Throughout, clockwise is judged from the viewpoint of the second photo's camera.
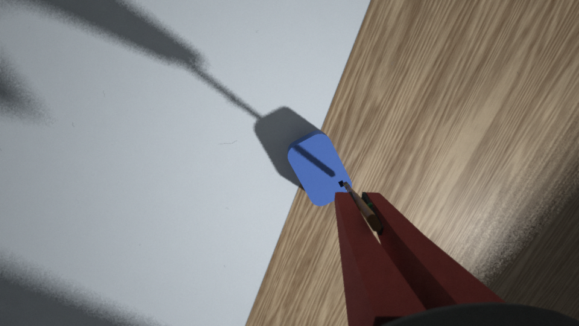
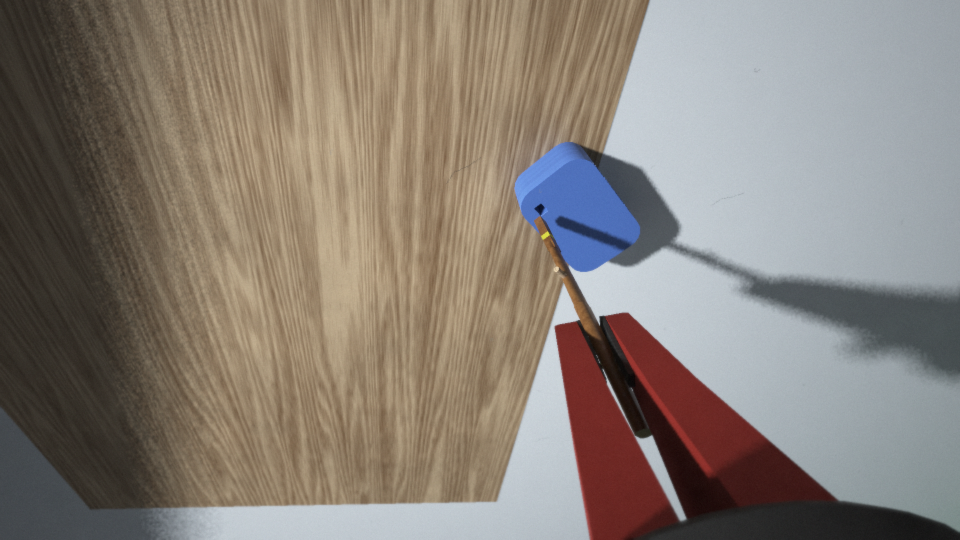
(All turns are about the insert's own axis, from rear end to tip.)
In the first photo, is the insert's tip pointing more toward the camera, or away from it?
Away

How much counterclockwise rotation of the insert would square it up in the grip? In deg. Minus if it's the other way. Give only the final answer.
-29

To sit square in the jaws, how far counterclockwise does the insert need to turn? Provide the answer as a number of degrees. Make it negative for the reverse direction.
-29
